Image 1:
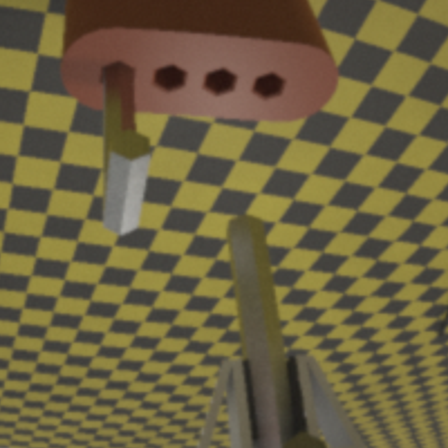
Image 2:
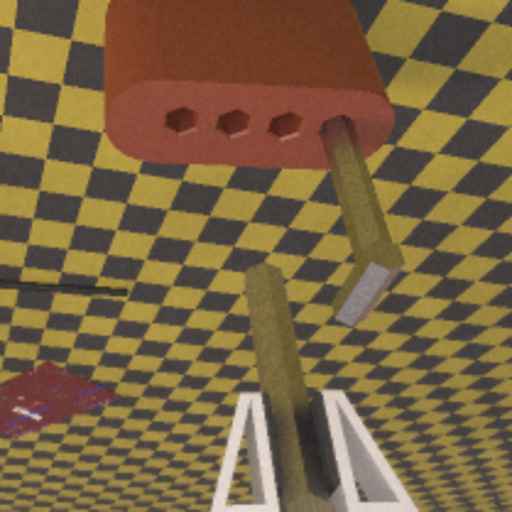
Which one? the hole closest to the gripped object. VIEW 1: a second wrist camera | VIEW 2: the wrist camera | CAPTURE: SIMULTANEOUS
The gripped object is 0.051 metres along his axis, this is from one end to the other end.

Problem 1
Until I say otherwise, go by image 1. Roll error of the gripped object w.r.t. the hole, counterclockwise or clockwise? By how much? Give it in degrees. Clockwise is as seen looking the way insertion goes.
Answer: 6 degrees counterclockwise
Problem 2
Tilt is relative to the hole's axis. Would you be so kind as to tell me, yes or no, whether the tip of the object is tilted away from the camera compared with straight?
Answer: No
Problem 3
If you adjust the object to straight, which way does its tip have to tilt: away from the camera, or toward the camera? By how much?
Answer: Away from the camera, 6 degrees
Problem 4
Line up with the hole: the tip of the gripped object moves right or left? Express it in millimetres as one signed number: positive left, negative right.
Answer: -0.6
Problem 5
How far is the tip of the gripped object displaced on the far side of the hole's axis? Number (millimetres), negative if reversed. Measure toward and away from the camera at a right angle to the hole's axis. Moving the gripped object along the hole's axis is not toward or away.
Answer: -0.2
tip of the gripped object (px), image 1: [243, 222]
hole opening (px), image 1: [220, 82]
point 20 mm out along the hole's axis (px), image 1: [232, 143]
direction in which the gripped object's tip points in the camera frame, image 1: [-0.04, -0.86, 0.51]
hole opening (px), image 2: [234, 124]
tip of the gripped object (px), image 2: [262, 273]
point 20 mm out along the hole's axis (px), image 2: [245, 190]
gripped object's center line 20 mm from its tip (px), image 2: [278, 363]
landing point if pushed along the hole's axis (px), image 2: [236, 124]
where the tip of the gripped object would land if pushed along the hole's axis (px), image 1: [217, 82]
